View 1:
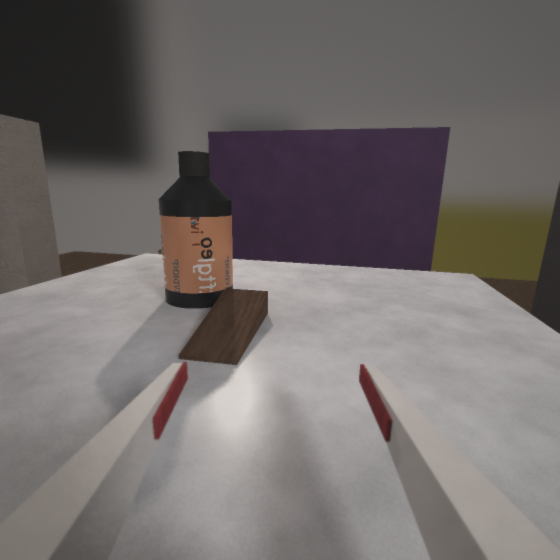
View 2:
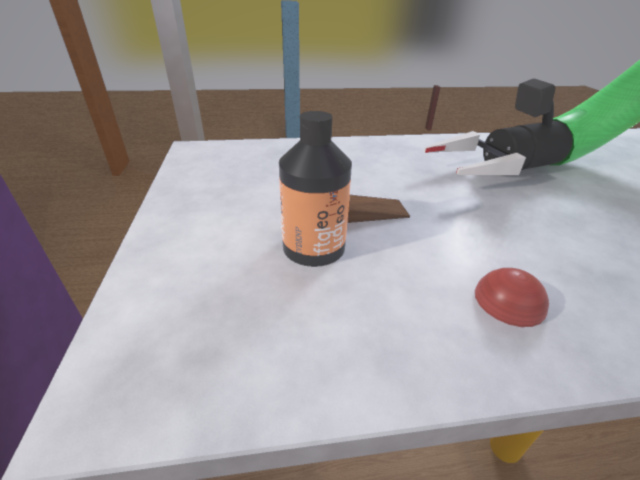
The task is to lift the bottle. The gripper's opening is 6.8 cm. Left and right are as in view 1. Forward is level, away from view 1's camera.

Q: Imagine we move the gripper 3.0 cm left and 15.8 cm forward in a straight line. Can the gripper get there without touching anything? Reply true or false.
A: true
